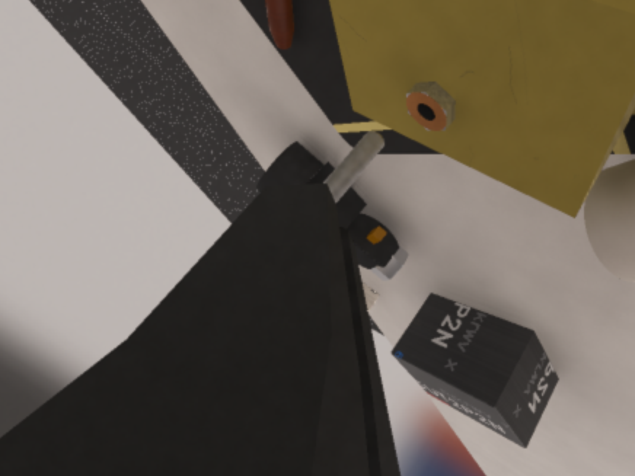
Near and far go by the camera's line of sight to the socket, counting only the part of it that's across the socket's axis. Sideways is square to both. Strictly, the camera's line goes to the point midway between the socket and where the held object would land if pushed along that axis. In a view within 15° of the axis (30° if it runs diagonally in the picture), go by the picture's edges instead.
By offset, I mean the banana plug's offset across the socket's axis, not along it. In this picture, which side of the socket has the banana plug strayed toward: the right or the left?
It has strayed toward the left.
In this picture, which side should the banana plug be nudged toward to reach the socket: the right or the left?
It should be nudged toward the right.
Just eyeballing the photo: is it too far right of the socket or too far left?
It's too far left.
